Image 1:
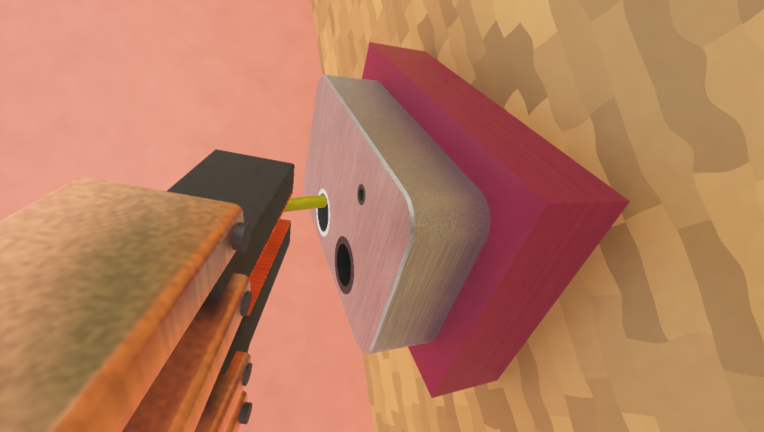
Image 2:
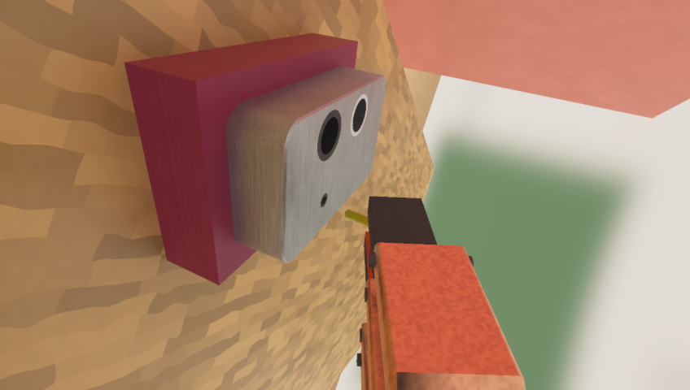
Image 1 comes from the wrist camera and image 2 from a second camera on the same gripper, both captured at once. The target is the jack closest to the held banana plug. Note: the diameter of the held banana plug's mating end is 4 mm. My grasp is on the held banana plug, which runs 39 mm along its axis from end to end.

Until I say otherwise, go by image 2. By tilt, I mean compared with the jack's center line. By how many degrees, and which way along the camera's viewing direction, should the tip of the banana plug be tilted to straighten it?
6° toward the camera

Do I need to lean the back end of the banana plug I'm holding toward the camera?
No.

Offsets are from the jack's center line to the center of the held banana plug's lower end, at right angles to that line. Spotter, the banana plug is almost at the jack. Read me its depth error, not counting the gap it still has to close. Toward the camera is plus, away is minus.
+3 mm

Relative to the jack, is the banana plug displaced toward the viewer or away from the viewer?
Toward the viewer

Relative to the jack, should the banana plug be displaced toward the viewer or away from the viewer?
Away from the viewer

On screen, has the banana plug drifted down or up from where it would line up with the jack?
Down

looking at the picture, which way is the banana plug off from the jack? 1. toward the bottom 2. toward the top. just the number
1
